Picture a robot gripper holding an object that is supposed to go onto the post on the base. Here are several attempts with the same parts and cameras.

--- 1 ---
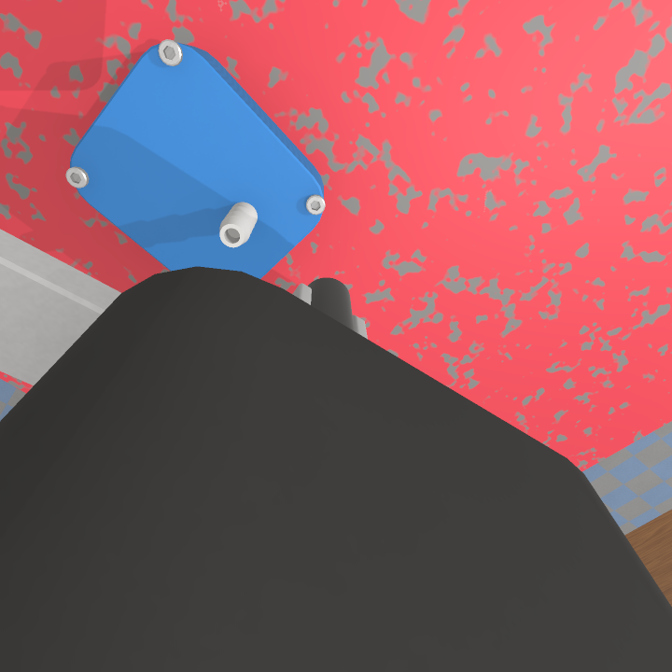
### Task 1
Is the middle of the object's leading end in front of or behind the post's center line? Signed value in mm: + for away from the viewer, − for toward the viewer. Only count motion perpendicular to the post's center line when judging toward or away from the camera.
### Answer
8
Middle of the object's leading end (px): (326, 299)

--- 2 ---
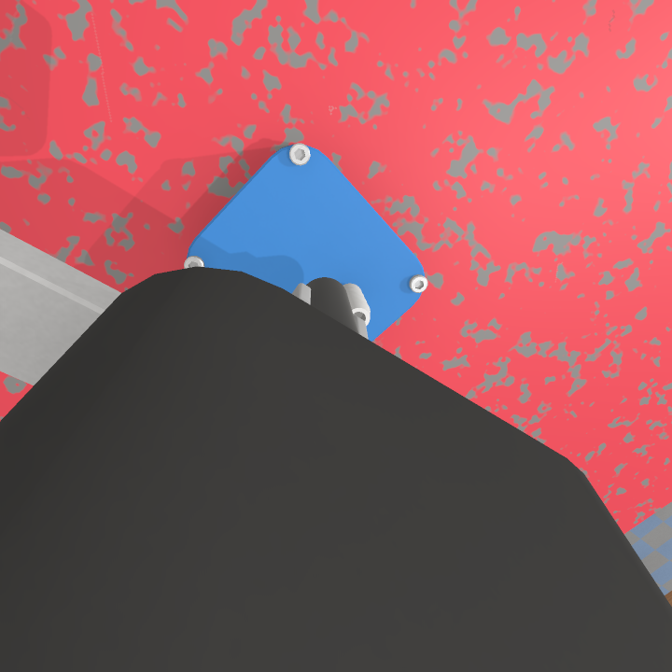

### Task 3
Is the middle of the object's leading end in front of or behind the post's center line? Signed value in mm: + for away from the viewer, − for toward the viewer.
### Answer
-9
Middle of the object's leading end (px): (323, 299)

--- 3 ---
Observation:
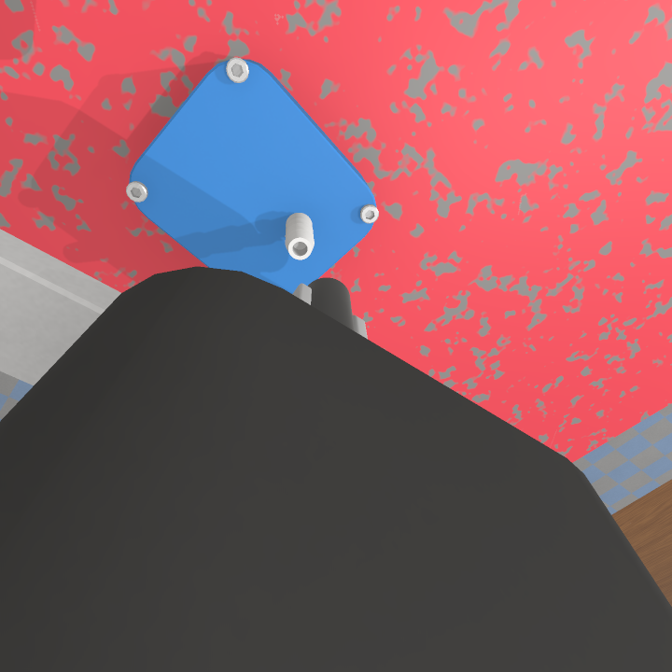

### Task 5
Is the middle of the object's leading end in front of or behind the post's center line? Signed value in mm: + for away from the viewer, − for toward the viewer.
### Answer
11
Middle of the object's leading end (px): (326, 299)

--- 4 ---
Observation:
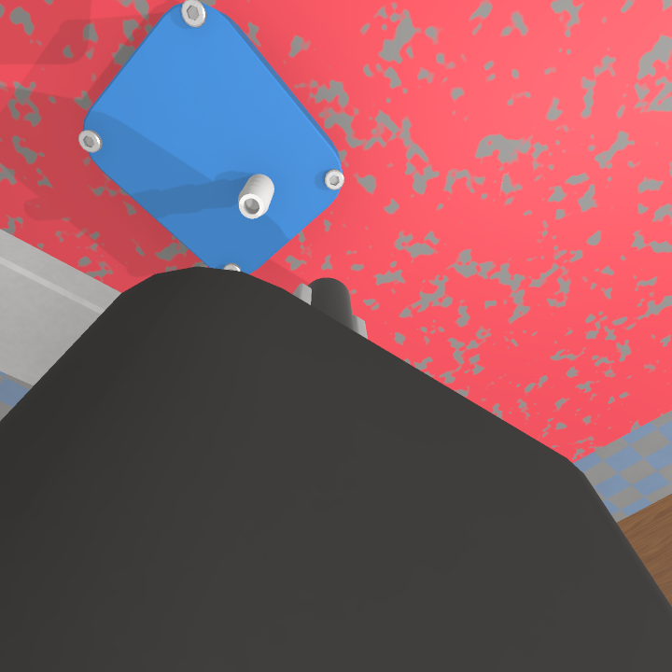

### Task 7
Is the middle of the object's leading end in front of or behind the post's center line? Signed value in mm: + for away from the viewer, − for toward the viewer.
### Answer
19
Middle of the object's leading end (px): (326, 299)

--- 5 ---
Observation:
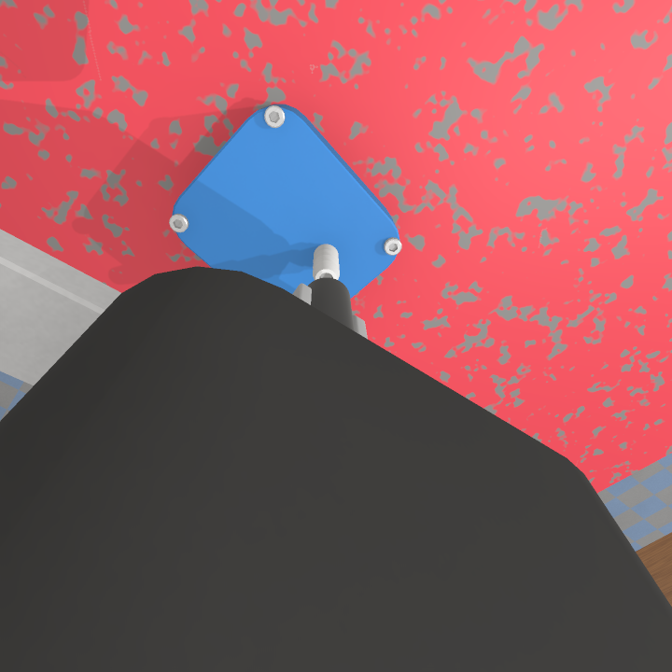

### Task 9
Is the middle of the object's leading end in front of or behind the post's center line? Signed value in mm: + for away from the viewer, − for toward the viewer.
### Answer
0
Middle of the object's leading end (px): (326, 299)

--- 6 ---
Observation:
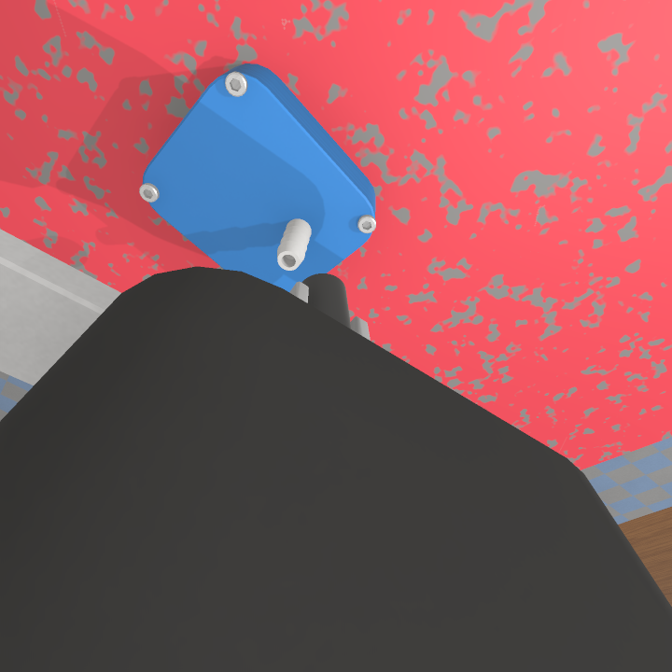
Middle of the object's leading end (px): (321, 292)

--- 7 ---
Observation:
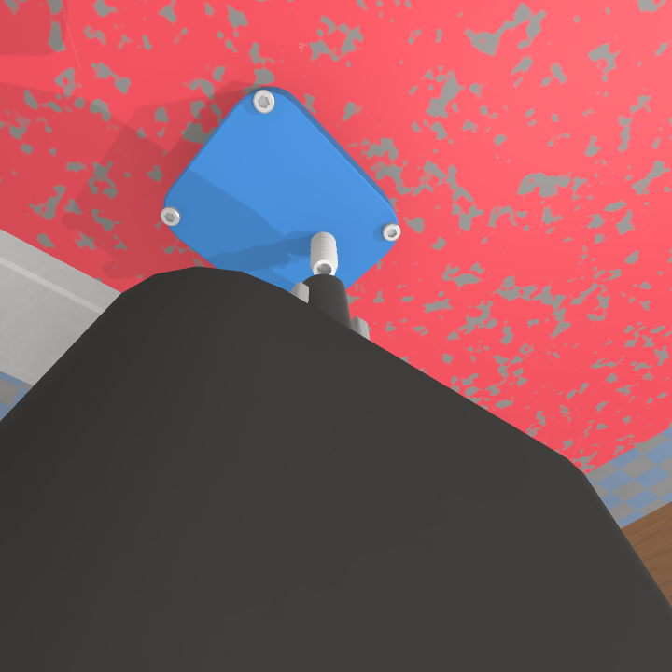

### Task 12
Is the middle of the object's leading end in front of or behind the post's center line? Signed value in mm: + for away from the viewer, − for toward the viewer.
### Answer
1
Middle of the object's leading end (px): (322, 293)

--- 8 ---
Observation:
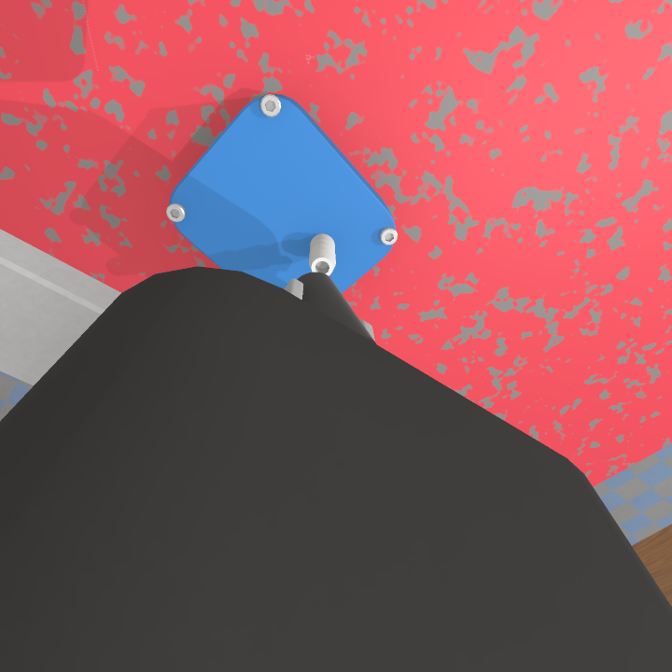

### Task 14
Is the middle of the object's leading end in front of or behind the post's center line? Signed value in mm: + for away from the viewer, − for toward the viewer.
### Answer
1
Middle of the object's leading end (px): (311, 292)
